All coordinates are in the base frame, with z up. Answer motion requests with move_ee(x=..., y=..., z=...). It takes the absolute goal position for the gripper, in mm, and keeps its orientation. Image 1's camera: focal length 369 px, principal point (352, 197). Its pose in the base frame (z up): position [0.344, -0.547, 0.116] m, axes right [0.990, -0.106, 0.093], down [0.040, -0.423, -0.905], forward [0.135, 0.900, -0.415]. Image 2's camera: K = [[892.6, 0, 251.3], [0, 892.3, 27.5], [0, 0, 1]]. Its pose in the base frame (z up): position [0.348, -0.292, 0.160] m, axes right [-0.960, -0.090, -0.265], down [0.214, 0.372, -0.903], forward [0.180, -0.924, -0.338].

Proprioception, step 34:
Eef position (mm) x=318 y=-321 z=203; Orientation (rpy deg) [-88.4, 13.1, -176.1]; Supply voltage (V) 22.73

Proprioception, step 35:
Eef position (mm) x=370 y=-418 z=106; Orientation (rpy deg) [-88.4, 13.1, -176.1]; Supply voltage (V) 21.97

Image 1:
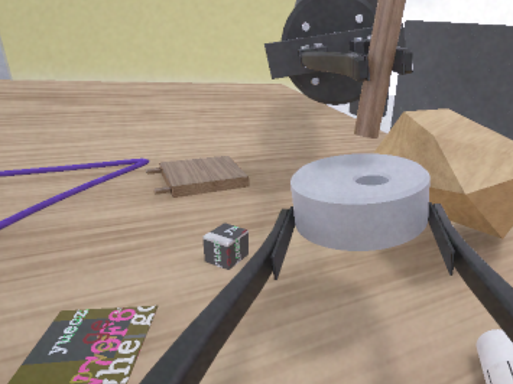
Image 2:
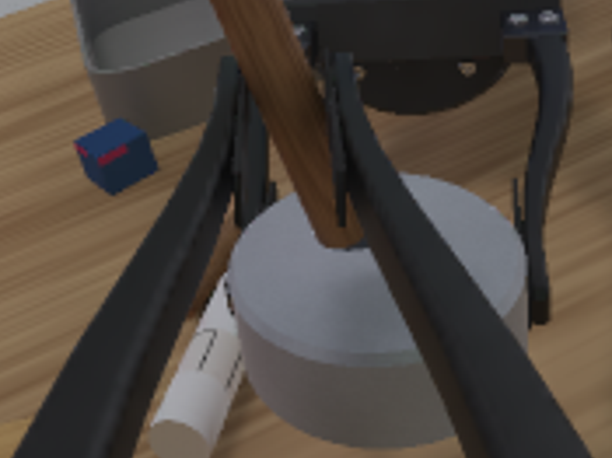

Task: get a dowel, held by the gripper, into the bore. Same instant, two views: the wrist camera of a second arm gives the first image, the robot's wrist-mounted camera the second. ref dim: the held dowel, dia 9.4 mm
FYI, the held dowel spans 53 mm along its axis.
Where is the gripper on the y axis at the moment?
-418
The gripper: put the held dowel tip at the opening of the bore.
move_ee(x=371, y=-434, z=95)
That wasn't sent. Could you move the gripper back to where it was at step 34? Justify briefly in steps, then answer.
Now at x=370 y=-418 z=106
Move by x=-52 y=97 z=97
x: 370 - 52 = 318
y: -418 + 97 = -321
z: 106 + 97 = 203
So: move_ee(x=318, y=-321, z=203)
